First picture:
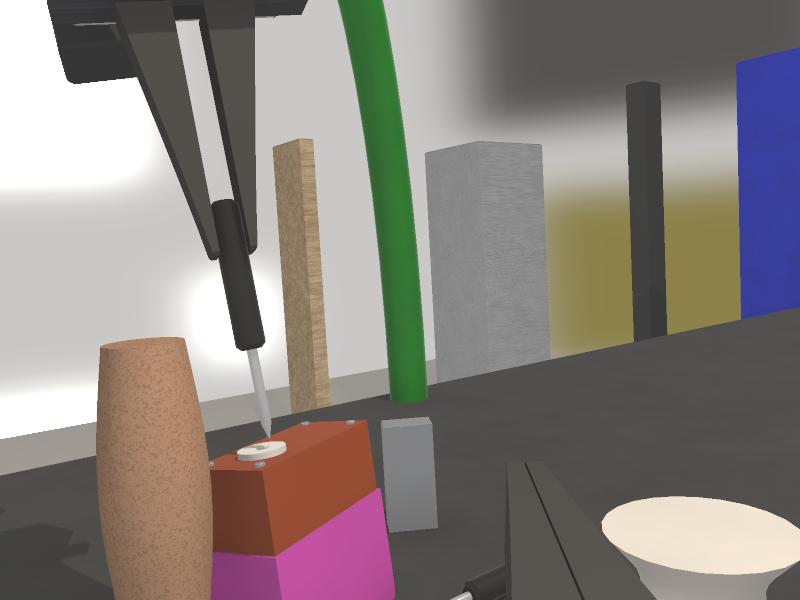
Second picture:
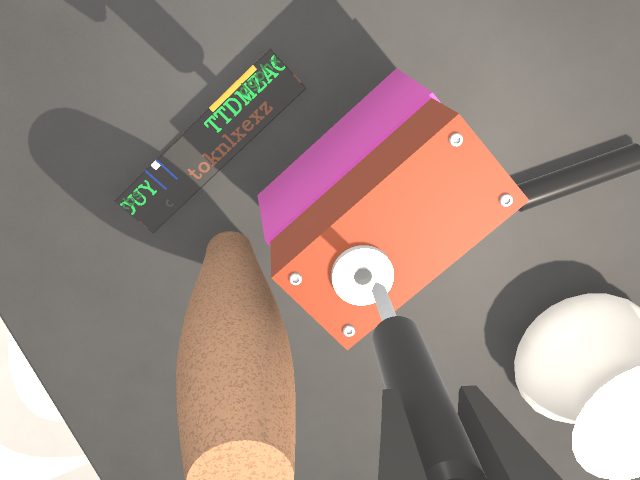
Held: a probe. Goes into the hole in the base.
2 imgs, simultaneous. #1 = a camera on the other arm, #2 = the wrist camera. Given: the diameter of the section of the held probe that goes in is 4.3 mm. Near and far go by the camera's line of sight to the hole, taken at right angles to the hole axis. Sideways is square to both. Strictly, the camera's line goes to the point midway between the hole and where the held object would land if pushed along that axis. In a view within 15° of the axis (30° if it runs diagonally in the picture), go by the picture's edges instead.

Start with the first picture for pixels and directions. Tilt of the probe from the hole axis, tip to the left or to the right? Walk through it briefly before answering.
Tip at (269, 438)
50 mm back along its center line: (245, 319)
If it were straight, that would be at (251, 318)
The difference has a component of 5.5 px to the left
At about 2.48 px/mm, that's 5.5 / 2.48 = 2.2 mm
Its rear end leans asin(2.2 / 50) = 3° that way, so its tip points to the right
Final answer: right
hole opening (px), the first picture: (261, 447)
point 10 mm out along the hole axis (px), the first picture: (257, 423)
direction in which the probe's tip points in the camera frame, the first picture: [0.20, 0.98, -0.01]
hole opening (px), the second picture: (363, 277)
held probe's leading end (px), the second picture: (376, 283)
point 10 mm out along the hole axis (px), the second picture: (368, 290)
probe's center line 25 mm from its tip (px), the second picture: (388, 315)
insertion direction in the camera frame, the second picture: [-0.08, -0.35, 0.93]
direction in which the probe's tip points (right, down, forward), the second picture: [-0.04, -0.30, 0.95]
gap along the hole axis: 3.3 mm
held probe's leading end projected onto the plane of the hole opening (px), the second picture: (374, 278)
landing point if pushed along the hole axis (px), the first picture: (270, 446)
